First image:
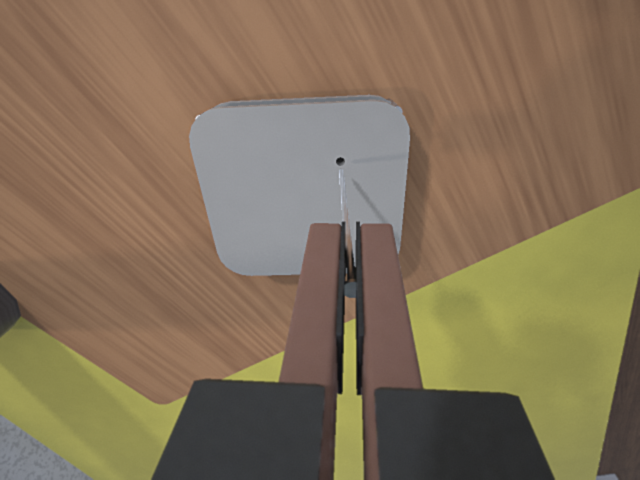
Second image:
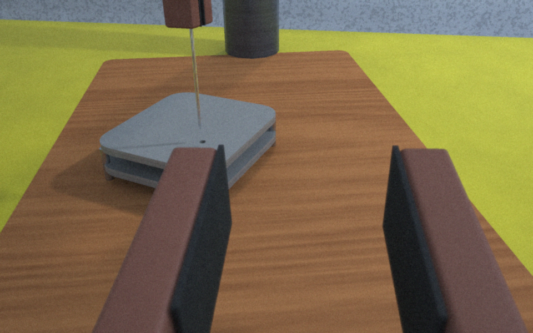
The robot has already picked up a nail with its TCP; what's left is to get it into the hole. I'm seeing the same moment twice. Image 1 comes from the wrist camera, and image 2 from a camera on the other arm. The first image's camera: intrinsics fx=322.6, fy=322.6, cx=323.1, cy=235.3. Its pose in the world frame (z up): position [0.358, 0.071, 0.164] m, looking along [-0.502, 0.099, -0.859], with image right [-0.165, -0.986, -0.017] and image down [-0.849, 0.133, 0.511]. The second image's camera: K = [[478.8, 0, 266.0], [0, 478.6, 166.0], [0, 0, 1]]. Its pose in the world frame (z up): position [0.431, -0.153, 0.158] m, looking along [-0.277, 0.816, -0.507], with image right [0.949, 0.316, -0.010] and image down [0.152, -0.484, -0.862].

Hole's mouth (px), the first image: (340, 161)
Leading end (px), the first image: (340, 168)
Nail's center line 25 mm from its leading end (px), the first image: (343, 192)
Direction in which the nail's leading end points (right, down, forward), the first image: [0.01, -0.51, 0.86]
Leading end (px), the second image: (200, 130)
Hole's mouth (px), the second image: (202, 141)
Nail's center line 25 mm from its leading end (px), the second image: (196, 89)
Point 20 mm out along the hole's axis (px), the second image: (199, 110)
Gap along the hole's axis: 8 mm
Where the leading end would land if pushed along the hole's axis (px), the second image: (201, 141)
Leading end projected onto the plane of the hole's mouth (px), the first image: (340, 163)

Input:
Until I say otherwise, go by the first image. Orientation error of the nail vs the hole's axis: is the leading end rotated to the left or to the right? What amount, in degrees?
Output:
0°

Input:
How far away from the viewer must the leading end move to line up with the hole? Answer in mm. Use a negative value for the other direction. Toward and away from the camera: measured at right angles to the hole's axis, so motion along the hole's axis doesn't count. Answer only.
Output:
-1

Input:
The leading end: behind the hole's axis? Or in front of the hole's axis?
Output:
Behind

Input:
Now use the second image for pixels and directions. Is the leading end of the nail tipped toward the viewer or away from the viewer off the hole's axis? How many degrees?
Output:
0°

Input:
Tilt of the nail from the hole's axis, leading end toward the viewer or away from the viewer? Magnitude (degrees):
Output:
0°
